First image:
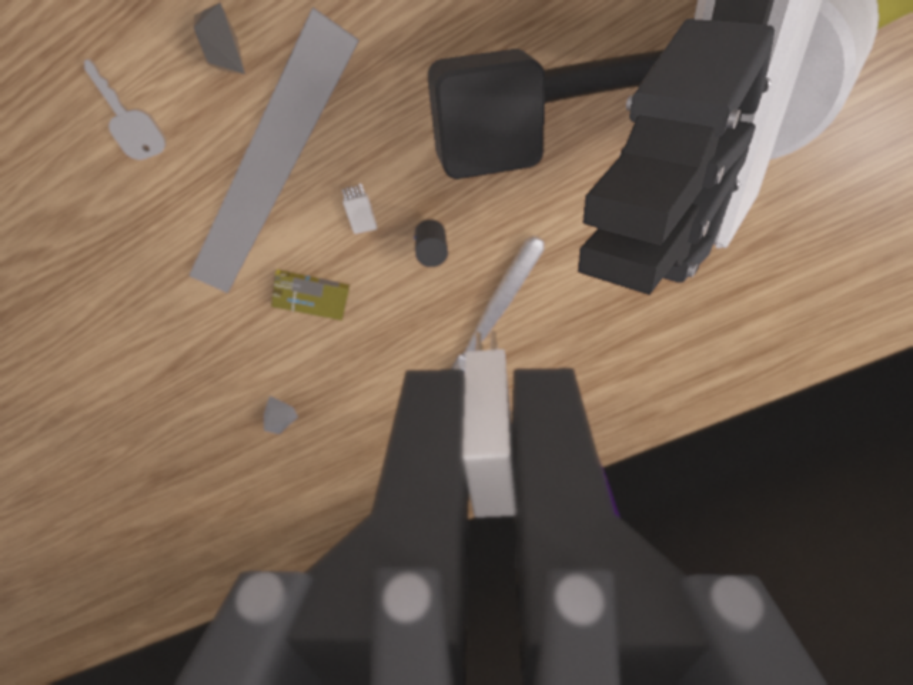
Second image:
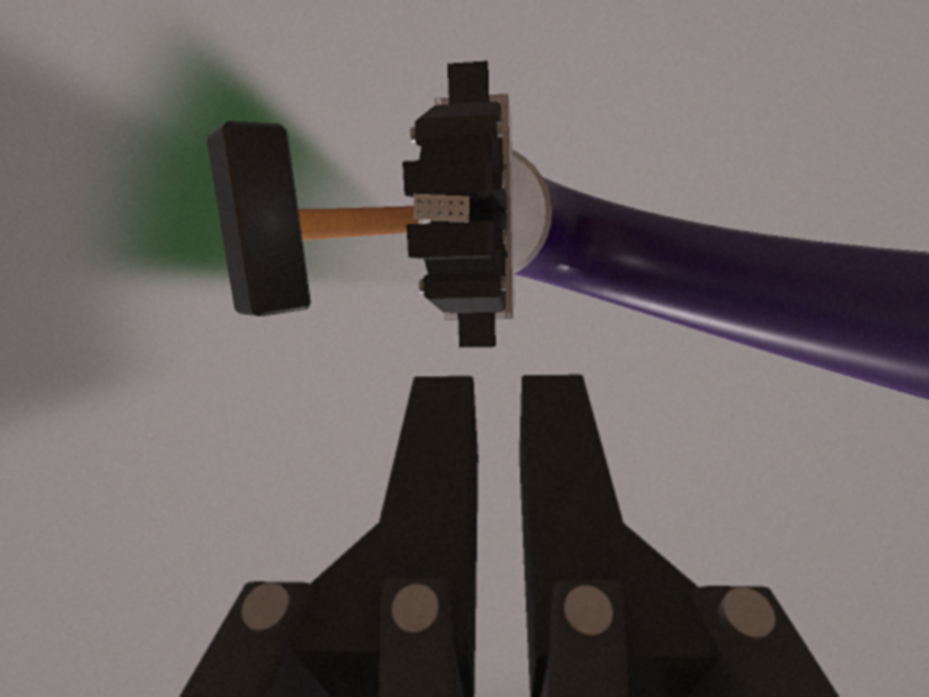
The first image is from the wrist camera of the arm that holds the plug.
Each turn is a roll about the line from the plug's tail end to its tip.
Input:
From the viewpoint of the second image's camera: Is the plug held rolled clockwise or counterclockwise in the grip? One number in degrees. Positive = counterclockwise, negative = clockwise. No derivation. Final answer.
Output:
-5
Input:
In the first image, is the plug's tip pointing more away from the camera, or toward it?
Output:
away
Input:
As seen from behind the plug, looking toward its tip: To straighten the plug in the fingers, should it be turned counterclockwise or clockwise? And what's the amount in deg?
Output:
5° clockwise
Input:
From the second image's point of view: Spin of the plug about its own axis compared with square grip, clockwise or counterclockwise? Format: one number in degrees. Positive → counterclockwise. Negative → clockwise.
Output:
-5
